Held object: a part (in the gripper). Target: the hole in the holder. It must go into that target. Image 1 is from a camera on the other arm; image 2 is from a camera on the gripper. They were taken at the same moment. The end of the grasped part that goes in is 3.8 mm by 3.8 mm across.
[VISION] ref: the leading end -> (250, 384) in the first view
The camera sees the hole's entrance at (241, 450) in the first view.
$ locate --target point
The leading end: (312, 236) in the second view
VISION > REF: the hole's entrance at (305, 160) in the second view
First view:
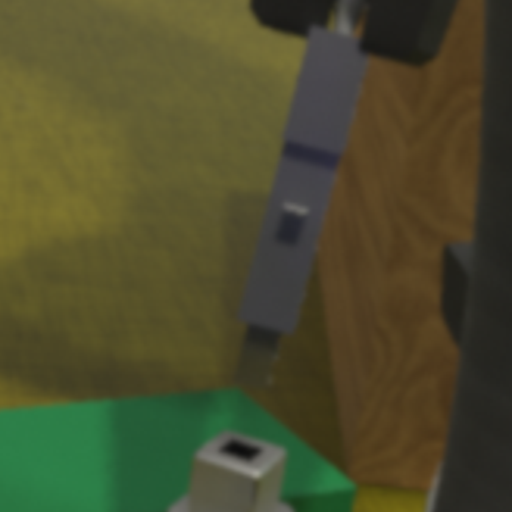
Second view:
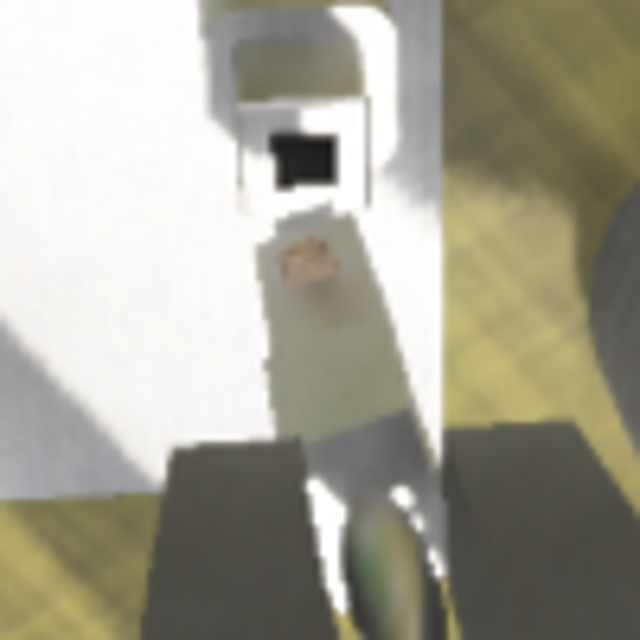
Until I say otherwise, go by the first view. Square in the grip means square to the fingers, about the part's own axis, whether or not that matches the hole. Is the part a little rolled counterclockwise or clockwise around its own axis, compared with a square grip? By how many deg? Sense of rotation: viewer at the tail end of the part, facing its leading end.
Unclear from this view: probably between 4.0 degrees counterclockwise and 32.0 degrees counterclockwise. I'd look again from closer, or from another side.

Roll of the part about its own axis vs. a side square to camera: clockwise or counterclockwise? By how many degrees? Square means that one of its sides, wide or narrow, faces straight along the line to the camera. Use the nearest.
Can't tell exactly from this view: probably between 24.0 degrees clockwise and 18.0 degrees counterclockwise. I'd look again from closer, or from another side.

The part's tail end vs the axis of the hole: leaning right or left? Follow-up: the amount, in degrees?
6.4 degrees right

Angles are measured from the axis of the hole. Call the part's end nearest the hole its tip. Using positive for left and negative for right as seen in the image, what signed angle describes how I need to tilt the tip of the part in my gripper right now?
-6.4°

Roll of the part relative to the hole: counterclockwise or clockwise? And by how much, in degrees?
Can't tell exactly from this view: probably between 3.0 degrees clockwise and 25.0 degrees counterclockwise. I'd look again from closer, or from another side.

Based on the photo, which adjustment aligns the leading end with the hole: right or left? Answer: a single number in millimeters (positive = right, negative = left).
0.1

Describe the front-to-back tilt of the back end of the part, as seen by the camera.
Leaning away from the camera
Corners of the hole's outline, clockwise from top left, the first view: (216, 451), (232, 438), (265, 449), (250, 462)
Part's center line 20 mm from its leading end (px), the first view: (297, 208)
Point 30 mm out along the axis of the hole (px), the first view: (279, 195)
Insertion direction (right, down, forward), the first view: [-0.13, 0.94, 0.32]
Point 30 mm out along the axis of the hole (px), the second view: (334, 455)
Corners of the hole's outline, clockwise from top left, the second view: (269, 132), (338, 129), (339, 188), (271, 191)
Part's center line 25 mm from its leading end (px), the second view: (348, 396)
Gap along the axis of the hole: 8.2 mm
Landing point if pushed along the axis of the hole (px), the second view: (305, 163)
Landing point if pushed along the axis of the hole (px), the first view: (240, 450)
